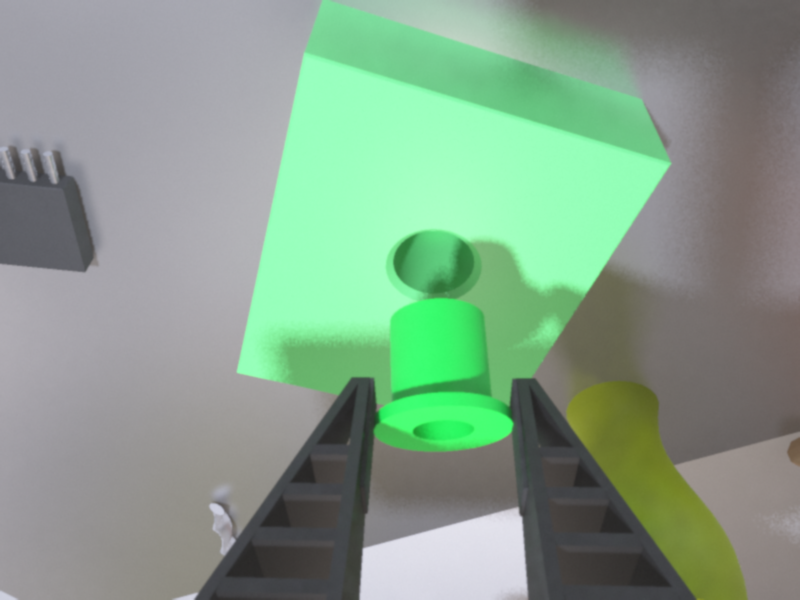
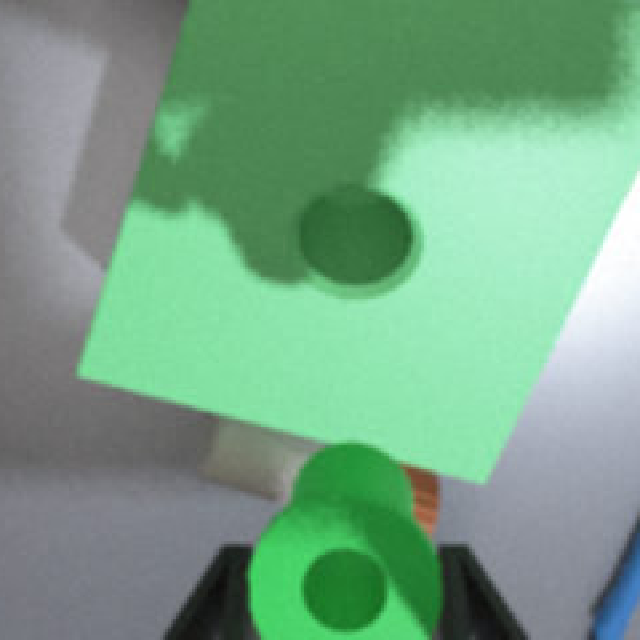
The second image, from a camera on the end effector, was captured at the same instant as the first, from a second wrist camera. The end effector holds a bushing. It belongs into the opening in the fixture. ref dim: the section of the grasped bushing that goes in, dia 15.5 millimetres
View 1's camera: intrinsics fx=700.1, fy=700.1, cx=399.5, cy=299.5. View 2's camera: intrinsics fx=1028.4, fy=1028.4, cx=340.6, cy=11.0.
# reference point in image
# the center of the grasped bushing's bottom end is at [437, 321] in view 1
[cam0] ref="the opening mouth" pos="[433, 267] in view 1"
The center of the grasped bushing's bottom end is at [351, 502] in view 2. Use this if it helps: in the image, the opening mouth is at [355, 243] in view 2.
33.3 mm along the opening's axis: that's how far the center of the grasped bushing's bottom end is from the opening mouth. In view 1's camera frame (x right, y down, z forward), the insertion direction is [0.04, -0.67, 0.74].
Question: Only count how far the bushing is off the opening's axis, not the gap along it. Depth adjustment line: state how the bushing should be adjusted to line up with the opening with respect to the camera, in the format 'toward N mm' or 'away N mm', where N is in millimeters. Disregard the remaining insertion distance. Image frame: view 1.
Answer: away 16 mm
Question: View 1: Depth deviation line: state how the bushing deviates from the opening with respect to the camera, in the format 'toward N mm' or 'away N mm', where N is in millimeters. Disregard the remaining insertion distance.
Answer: toward 16 mm
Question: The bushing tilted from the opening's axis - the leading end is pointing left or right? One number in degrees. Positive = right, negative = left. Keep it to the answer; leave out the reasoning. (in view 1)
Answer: -3
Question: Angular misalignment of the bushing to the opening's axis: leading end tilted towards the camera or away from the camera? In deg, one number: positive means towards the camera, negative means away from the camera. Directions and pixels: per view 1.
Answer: 18
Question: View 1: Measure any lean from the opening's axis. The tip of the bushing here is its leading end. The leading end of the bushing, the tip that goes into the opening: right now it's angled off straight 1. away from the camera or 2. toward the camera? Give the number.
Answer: 2
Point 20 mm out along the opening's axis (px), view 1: [432, 333]
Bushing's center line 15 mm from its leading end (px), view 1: [442, 408]
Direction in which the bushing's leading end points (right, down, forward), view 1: [-0.02, -0.87, 0.49]
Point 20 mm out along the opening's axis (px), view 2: [357, 328]
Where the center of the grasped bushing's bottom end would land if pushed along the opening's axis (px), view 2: [349, 331]
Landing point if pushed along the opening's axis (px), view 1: [437, 205]
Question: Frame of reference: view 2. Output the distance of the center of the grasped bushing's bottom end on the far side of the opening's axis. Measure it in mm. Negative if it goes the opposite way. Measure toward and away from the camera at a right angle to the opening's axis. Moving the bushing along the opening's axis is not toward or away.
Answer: 16
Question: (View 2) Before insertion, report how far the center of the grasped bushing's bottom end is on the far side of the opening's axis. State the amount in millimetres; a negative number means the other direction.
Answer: 16
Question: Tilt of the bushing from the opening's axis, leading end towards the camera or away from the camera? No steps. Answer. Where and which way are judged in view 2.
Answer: Away
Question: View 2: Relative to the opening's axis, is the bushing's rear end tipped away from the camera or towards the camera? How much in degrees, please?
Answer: Towards, 19°
